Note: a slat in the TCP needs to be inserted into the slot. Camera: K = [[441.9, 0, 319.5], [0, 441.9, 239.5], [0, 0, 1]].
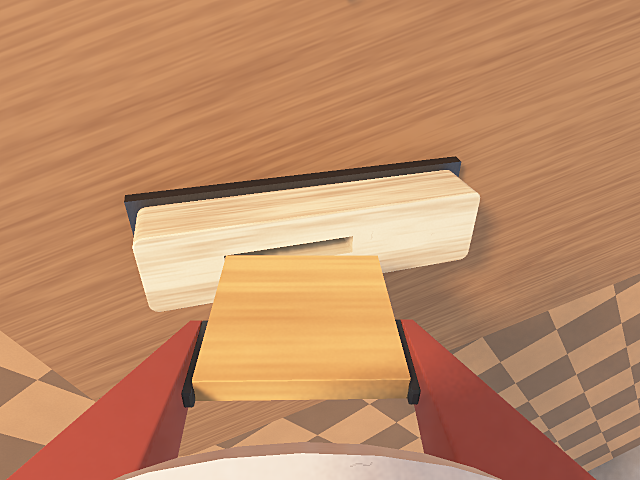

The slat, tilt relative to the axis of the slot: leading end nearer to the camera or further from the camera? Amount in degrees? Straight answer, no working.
further, 6°

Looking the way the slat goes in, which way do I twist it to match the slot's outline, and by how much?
Counterclockwise, 2°

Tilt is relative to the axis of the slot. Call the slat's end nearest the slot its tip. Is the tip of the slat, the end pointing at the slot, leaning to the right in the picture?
Yes

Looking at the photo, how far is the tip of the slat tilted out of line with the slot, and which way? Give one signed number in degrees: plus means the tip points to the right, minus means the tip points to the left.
12°

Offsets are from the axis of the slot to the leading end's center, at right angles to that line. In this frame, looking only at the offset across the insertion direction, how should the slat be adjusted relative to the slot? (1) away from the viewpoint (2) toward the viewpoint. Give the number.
1

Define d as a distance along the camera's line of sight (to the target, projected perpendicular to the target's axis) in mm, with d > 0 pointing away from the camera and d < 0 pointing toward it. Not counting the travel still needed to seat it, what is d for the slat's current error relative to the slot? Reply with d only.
-11
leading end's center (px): x=302, y=263
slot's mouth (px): x=290, y=254
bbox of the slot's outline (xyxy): [223, 236, 352, 272]
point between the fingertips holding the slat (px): x=302, y=325
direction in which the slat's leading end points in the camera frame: [-0.03, -0.51, 0.86]
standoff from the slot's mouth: 21 mm
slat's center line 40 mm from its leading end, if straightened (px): x=343, y=365
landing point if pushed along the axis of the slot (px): x=287, y=227
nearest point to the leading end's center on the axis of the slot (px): x=305, y=291
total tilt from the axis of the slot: 14°
